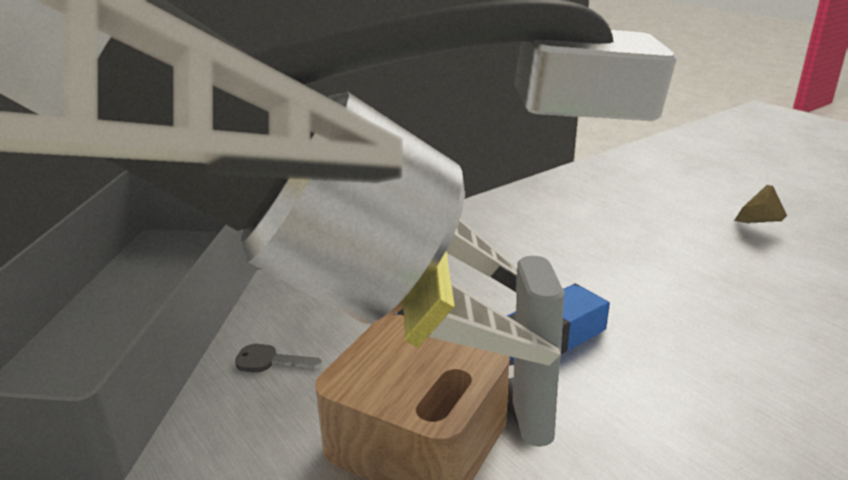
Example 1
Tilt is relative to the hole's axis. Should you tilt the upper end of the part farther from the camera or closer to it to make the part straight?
closer

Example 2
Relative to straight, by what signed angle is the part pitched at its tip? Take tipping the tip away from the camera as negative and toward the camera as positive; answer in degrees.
+4°

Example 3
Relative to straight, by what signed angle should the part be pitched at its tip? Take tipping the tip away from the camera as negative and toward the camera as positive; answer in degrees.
-4°

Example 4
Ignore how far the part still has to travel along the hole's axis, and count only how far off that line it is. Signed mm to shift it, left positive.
39.3 mm

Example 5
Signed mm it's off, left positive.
-39.3 mm

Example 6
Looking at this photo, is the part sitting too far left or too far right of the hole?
It's sitting too far right.

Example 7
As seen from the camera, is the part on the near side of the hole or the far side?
near

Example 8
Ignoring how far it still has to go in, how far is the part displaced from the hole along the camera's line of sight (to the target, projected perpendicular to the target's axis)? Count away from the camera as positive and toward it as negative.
-14.3 mm

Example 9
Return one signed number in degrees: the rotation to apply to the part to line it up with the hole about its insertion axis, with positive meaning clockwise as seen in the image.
31
